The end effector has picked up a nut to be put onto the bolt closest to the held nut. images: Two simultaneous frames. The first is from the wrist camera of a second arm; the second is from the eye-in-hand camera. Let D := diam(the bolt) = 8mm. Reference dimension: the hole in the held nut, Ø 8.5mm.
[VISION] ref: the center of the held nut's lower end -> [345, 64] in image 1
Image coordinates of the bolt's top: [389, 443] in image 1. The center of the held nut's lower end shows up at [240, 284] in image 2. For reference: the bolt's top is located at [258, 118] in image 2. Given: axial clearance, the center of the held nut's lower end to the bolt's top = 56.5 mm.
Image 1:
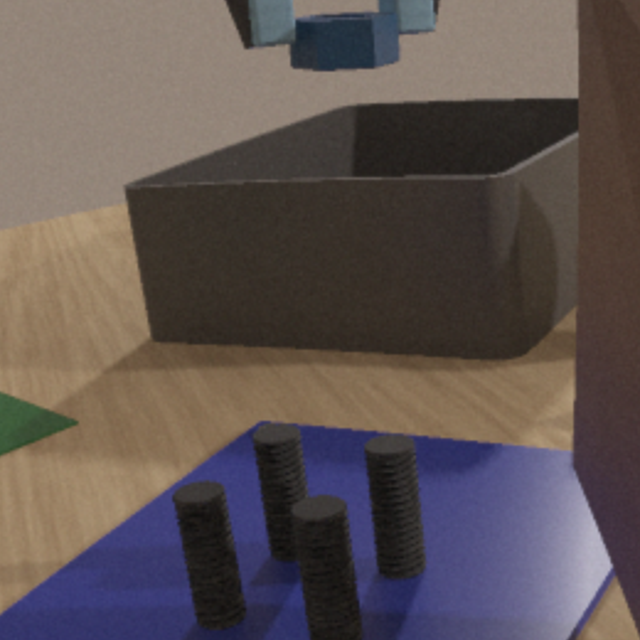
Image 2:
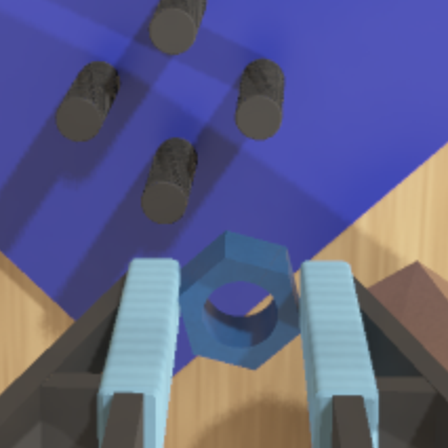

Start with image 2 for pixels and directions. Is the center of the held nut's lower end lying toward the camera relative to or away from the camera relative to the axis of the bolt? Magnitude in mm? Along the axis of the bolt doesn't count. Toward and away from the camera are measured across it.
away, 1 mm
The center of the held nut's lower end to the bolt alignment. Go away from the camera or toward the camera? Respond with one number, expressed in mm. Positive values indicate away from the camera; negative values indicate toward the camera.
-1
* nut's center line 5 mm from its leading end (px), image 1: [343, 29]
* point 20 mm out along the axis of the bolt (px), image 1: [374, 316]
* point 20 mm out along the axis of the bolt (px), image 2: [253, 163]
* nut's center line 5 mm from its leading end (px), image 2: [240, 306]
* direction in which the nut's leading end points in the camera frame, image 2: [0.00, -0.30, 0.95]
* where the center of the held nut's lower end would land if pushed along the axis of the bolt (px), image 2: [258, 122]
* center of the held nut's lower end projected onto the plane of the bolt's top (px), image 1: [390, 445]
